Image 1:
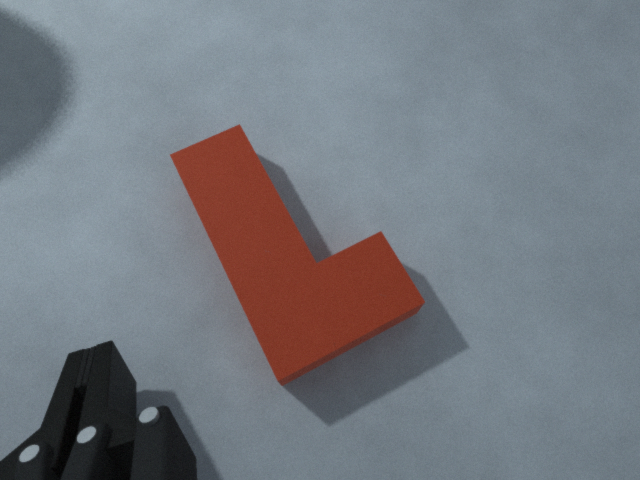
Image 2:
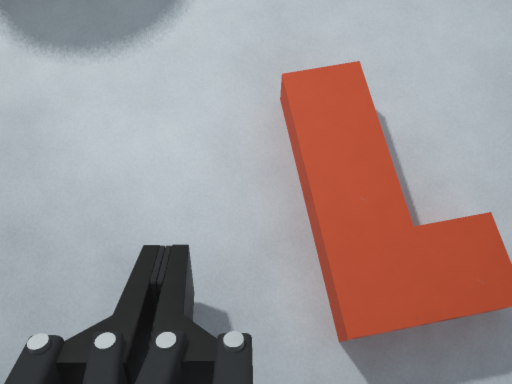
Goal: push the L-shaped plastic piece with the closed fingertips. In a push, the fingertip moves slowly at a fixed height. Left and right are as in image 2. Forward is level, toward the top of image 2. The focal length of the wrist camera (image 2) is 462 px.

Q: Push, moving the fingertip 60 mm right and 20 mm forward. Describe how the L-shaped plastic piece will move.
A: It slides along with almost no turn.

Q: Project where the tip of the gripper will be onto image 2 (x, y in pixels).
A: [359, 209]

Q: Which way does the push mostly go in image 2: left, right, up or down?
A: right

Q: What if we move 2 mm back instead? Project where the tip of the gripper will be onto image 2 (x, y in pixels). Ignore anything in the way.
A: [169, 277]

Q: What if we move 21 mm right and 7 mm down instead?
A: [238, 274]
